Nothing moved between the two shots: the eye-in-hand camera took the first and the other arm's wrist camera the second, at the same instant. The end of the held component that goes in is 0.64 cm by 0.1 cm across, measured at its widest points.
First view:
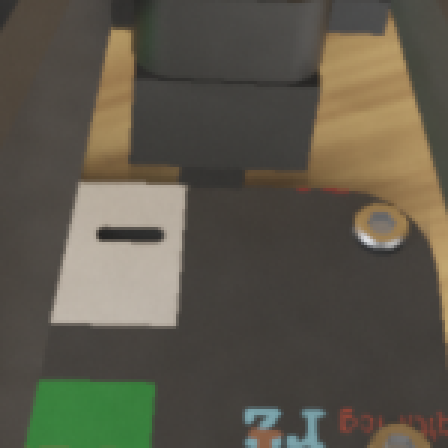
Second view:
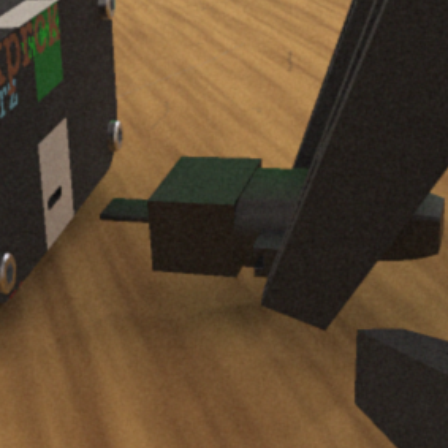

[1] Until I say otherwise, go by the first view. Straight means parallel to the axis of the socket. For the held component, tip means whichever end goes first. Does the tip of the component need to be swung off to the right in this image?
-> Yes.
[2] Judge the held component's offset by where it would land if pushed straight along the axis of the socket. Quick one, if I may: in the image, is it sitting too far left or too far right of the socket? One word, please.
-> right
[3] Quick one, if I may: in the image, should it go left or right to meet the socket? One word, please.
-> left
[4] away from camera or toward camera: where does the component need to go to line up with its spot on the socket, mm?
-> away from camera, 3 mm
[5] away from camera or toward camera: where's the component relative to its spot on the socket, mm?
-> toward camera, 3 mm
